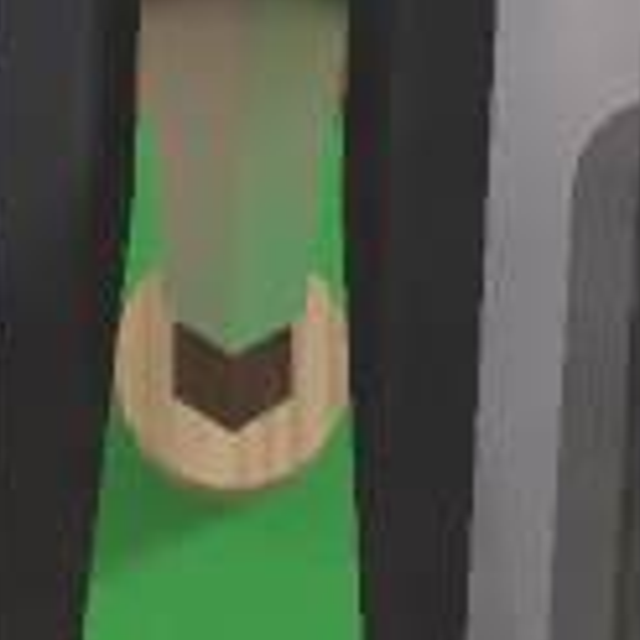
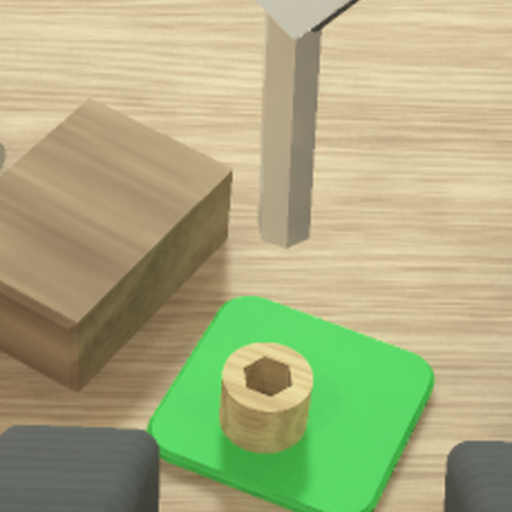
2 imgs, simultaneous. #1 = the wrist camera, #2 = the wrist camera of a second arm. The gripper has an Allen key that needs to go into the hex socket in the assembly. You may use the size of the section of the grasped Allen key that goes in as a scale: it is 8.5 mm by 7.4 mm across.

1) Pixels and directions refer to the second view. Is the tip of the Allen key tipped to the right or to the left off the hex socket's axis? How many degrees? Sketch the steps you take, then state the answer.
Tip at (283, 231)
30 mm back along its center line: (290, 75)
If it were straight, that would be at (301, 79)
The difference has a component of 11.0 px to the left
At about 7.23 px/mm, that's 11.0 / 7.23 = 1.5 mm
Its tail end leans asin(1.5 / 30) = 3° that way, so its tip points to the right
So: 3° right
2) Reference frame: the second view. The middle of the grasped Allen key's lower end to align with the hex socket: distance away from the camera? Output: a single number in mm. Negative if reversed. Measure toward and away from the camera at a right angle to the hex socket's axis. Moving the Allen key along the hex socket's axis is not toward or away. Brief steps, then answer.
Tip at (283, 231), hex socket at (267, 376)
Gap along the axis ≈ 33.9 mm
Pushed straight in, it lands at (267, 376)
Its miss has a component of 0.2 px further from the camera
Scale that way ≈ 4.58 px/mm
Offset = 0.2 / 4.58 = 0.0 mm
So: 0.0
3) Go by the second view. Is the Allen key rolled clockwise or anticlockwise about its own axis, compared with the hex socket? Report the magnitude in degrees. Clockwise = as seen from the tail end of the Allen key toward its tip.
2° clockwise
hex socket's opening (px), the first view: (232, 359)
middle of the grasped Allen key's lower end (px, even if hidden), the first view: (235, 272)
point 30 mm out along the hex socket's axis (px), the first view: (235, 286)
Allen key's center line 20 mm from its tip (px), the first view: (238, 180)
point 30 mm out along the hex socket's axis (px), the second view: (282, 250)
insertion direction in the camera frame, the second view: [-0.08, 0.66, 0.75]
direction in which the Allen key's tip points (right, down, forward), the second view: [-0.03, 0.67, 0.74]
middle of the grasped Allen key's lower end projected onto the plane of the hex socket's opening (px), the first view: (232, 357)
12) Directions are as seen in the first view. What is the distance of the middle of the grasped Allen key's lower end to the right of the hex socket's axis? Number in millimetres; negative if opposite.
0.0
